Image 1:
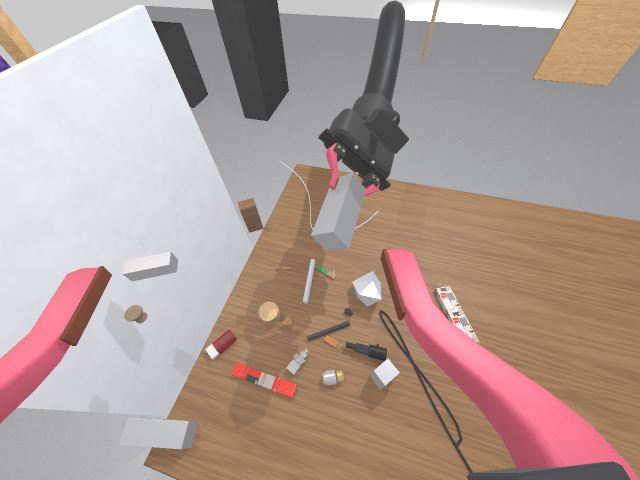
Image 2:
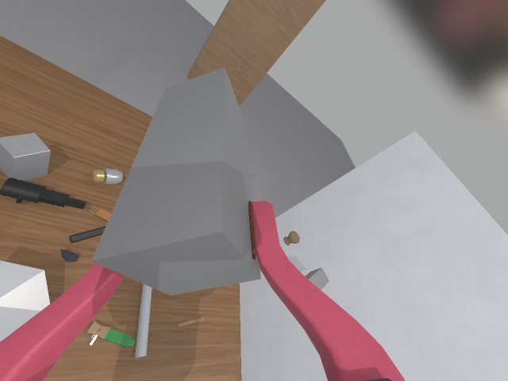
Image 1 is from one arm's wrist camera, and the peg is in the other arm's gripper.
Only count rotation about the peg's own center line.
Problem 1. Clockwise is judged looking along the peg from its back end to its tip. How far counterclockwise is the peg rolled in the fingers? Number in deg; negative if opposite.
17

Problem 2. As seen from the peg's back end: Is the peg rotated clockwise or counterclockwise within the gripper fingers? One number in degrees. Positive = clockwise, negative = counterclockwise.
-17

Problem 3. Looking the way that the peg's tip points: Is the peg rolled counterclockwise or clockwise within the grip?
Counterclockwise

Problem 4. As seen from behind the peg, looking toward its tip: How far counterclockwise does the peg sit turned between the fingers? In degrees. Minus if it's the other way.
17
